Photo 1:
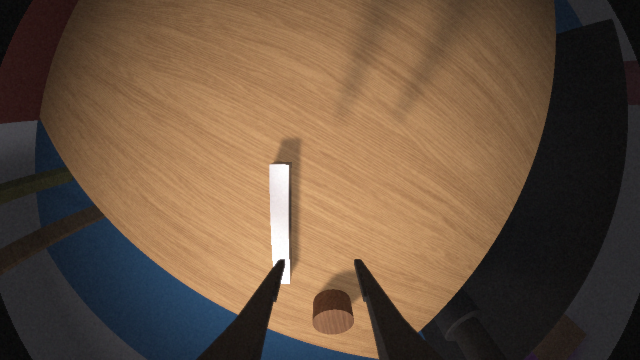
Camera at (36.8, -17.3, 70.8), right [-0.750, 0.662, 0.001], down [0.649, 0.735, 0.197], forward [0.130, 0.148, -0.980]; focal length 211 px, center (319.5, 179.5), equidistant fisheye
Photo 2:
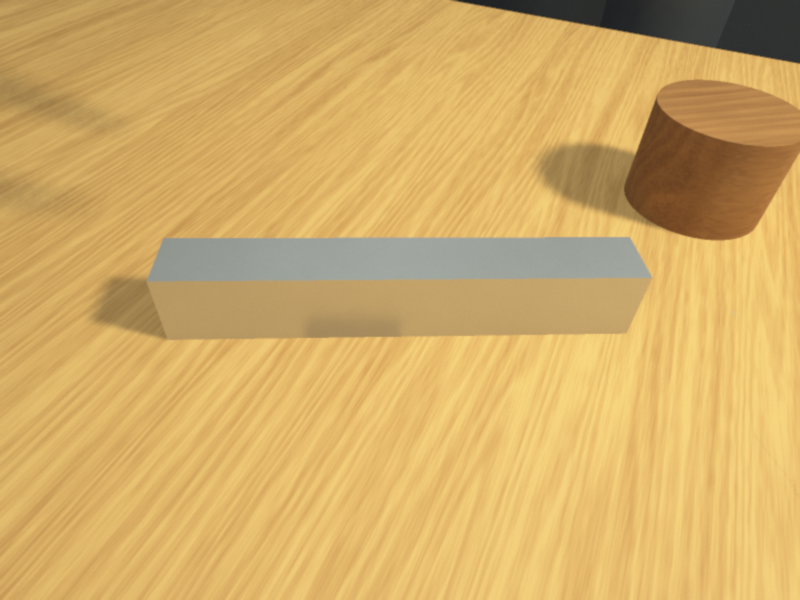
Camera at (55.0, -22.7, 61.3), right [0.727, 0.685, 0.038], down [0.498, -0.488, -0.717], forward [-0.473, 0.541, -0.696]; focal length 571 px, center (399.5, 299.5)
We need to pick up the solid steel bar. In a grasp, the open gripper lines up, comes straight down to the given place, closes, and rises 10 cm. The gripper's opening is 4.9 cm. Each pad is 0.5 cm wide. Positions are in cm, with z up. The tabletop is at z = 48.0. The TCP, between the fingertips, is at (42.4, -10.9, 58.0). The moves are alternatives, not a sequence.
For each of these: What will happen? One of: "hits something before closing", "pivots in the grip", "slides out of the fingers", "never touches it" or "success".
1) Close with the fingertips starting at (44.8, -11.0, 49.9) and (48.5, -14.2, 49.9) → success
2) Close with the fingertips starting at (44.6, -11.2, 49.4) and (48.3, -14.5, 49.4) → success
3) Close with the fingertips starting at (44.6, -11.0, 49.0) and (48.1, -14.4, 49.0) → success
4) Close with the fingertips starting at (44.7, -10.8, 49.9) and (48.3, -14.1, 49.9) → success
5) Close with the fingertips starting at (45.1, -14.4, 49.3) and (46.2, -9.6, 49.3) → hits something before closing
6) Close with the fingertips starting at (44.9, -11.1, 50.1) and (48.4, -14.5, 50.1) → success
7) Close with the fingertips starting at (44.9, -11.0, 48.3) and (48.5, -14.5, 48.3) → success
